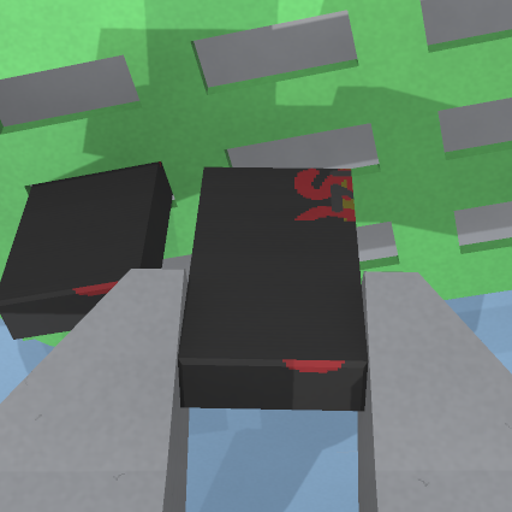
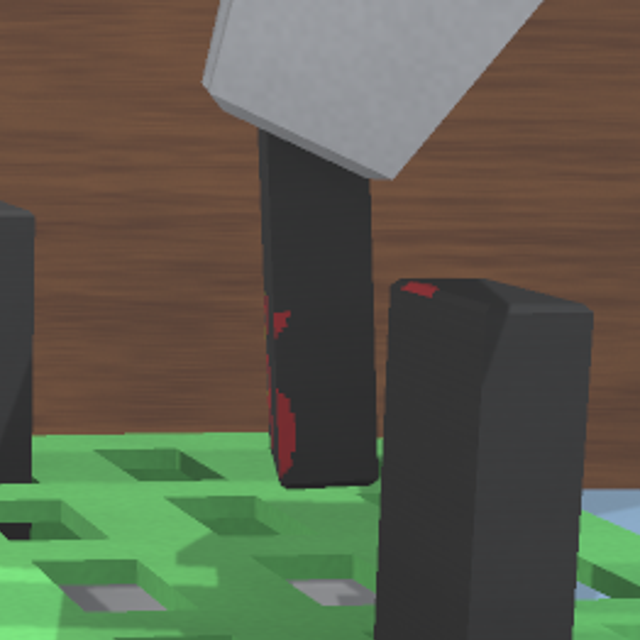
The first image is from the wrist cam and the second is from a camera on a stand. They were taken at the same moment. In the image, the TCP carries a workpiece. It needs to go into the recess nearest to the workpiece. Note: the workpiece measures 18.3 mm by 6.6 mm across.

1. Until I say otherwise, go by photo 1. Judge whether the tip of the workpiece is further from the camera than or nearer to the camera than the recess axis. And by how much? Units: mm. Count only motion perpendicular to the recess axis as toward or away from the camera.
2 mm nearer
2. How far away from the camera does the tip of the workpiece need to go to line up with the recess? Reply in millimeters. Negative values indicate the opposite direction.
2
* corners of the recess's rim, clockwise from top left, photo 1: (223, 149), (370, 123), (380, 171), (238, 196)
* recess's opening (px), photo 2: (338, 578)
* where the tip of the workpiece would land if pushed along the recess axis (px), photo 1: (277, 149)
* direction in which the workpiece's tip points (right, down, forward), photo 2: [0.06, 0.96, 0.28]
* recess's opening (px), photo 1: (302, 160)
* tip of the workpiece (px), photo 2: (322, 468)
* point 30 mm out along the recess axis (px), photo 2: (357, 148)
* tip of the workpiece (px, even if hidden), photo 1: (277, 188)
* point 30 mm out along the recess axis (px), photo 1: (305, 319)
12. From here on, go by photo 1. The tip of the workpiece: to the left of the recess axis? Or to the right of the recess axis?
left
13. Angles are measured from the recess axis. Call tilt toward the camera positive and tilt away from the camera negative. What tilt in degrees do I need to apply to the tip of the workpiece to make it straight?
+4°
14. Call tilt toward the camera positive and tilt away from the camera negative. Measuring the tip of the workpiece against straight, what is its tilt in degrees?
-4°
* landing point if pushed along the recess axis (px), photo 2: (317, 586)
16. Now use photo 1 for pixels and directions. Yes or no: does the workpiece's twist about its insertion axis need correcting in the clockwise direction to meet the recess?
No
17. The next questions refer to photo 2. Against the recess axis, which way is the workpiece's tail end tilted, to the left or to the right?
left
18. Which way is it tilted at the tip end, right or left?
right
